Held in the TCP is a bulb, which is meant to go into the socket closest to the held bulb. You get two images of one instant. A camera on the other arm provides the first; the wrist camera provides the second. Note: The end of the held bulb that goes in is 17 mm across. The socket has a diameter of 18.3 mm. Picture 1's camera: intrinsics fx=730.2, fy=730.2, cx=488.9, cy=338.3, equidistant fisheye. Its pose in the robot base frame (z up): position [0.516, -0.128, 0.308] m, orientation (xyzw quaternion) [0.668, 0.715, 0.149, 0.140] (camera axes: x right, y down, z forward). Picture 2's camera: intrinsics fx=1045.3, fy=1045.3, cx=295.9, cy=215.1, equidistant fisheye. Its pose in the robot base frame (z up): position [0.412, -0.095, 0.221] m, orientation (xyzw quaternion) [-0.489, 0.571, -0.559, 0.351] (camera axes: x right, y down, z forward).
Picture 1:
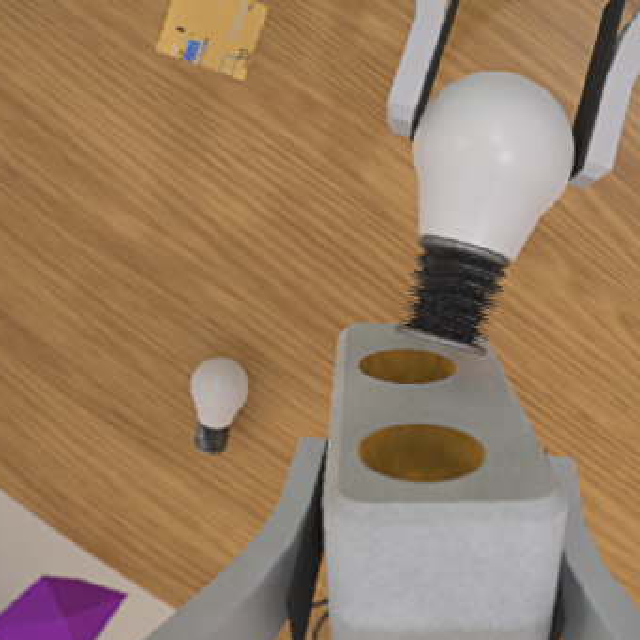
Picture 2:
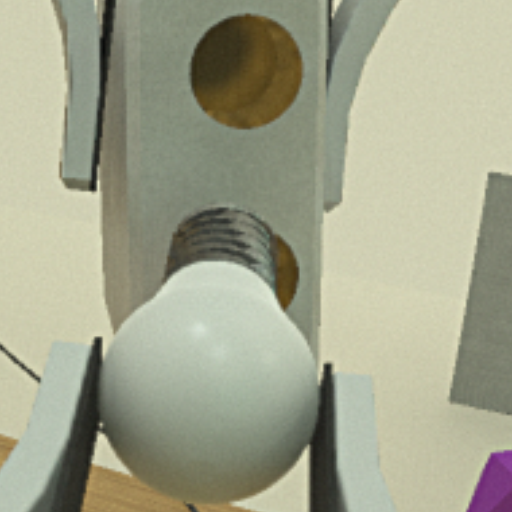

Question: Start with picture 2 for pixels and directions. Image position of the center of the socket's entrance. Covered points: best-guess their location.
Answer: [245, 279]
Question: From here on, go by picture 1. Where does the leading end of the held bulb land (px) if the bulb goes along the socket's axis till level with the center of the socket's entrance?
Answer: [437, 382]
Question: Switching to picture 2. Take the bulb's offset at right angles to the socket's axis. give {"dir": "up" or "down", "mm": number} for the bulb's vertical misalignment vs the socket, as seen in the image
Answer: {"dir": "up", "mm": 8}
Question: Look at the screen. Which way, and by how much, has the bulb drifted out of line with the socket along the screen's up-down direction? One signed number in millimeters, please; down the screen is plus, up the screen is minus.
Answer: -8 mm
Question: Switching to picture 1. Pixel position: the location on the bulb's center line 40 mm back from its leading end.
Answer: [500, 125]
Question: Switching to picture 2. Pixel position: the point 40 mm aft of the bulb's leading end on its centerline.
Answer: [206, 420]
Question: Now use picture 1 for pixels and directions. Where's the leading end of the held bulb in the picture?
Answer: [439, 343]
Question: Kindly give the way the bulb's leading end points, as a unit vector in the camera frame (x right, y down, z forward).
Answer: [-0.26, 0.96, -0.01]
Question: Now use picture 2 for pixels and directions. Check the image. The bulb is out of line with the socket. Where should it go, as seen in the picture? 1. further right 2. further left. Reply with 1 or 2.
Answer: 1
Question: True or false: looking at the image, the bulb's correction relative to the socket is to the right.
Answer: True
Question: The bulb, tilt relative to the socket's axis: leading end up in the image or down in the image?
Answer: up
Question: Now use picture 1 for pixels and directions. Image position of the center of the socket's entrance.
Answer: [407, 365]
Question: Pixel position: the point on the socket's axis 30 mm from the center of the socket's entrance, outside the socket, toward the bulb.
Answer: [414, 203]
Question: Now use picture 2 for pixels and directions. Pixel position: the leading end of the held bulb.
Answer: [224, 246]
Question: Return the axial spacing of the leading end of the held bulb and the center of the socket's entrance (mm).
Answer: 7 mm
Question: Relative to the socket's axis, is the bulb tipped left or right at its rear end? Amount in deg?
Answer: left, 15 degrees
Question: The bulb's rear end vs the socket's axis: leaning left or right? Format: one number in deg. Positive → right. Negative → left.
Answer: -15
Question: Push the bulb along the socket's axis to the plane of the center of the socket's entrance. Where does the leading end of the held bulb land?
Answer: [216, 233]
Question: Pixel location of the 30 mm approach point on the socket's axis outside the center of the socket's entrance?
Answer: [292, 347]
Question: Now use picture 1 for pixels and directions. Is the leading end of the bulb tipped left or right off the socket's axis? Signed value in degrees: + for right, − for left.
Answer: -13
